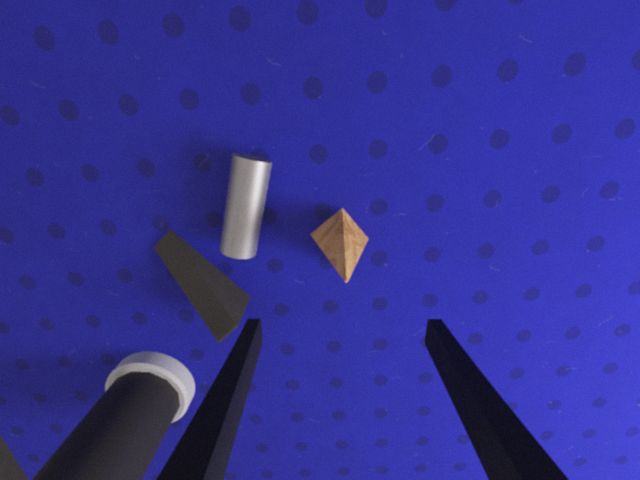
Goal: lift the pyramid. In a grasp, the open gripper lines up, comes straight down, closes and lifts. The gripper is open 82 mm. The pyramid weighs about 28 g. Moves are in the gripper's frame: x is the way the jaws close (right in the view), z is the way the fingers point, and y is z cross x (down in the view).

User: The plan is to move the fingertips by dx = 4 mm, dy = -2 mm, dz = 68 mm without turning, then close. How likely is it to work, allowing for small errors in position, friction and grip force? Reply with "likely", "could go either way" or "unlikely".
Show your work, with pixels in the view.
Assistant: Open fingertips: (285, 267) and (400, 267)
Their height above the table: 68 mm
Way in: clear.
The fingers overlap it by 21 mm from their tips.
Width at the pads: 14 mm
Once gripped, the pads press on it about 15° from head-on.
Weight: about 28 g
Center of mass: (340, 245), 0 mm horizontally from the middle of where it's gripped
The pads can hold that.
Answer: likely

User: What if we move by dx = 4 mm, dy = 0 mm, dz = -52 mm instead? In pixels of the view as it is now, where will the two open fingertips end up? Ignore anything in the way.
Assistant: (242, 427) and (489, 429)

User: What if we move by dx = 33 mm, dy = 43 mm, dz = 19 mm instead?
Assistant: (326, 369) and (461, 370)
